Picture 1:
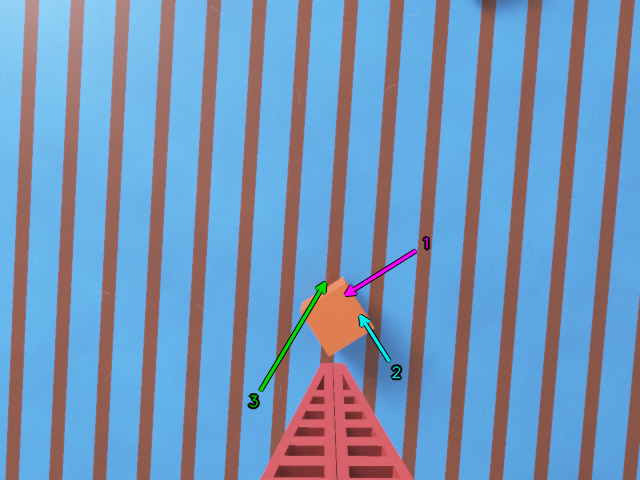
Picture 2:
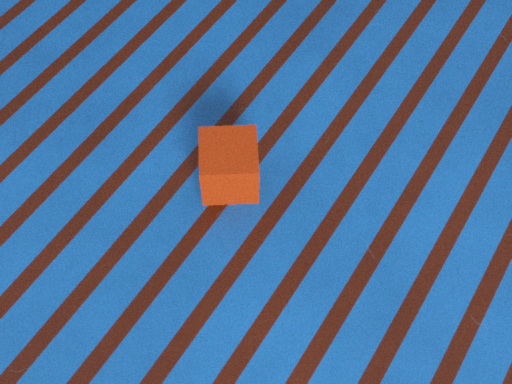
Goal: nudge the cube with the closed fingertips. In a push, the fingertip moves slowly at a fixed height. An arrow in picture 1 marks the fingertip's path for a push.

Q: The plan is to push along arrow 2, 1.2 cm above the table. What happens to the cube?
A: It slides, and turns counterclockwise by about 20° (seen from above).

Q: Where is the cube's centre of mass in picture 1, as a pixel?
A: [336, 314]
